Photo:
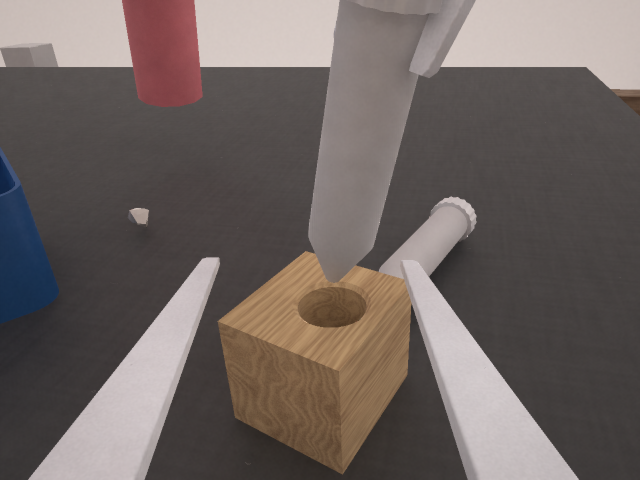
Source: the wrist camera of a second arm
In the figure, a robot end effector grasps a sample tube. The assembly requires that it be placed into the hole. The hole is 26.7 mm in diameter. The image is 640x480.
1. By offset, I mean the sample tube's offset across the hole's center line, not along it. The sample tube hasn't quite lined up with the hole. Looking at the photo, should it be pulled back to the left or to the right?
It should be pulled back to the left.
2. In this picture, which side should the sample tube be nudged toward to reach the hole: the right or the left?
It should be nudged toward the left.
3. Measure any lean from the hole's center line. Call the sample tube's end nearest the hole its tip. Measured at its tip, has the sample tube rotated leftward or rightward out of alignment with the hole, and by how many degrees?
Leftward, 9°
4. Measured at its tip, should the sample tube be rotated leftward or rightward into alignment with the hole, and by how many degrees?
Rightward, 9°
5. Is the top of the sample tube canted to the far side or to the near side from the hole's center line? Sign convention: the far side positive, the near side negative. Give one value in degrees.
-14
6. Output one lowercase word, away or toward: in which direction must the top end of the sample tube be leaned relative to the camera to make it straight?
away
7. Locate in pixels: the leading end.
(333, 277)
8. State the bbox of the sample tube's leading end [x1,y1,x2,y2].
[325, 271, 340, 282]
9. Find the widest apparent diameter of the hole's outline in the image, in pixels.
69 px
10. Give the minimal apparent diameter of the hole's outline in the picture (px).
41 px
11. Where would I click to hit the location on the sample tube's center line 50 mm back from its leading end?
(355, 165)
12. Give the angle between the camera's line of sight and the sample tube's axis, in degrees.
44°
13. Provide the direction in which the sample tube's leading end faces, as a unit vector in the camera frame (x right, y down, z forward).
[-0.12, 0.73, 0.67]
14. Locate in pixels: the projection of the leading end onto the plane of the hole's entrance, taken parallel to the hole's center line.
(334, 302)
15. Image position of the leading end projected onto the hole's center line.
(330, 277)
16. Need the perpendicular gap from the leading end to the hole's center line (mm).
1 mm
